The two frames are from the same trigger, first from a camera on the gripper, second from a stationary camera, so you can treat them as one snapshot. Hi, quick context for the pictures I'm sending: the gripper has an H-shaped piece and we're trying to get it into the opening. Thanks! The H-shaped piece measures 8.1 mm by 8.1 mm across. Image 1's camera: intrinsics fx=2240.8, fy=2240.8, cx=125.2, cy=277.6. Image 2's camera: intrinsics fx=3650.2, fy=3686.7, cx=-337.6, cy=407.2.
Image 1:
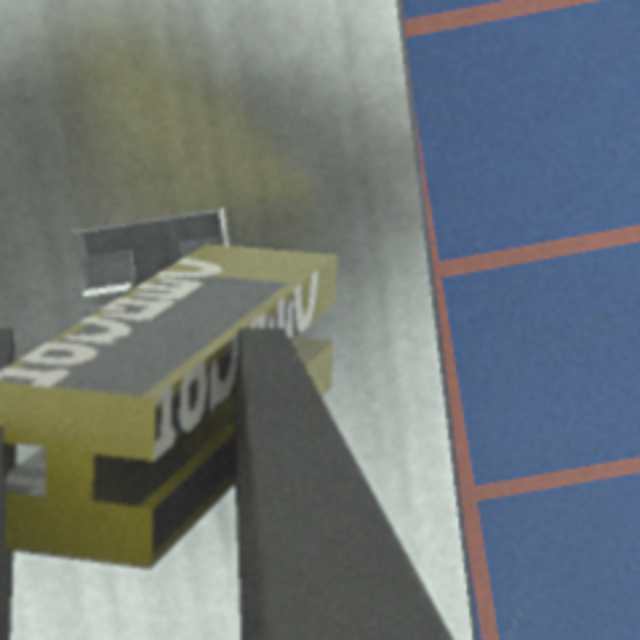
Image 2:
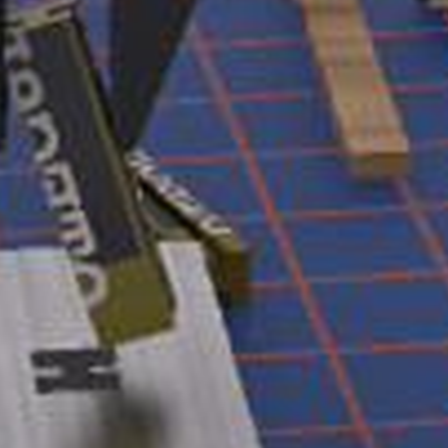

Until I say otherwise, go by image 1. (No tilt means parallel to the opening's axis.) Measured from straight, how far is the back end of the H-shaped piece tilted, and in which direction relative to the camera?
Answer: 10°, toward the camera
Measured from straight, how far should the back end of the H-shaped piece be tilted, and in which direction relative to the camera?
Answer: 10°, away from the camera
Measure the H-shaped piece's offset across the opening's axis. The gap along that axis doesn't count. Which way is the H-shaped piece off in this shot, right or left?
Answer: It's off to the right.
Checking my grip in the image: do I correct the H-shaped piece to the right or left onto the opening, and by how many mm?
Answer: Left, 6.6 mm
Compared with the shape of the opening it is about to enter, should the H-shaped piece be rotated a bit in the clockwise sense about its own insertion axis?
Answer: No
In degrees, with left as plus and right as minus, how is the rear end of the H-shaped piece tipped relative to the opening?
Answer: +18°
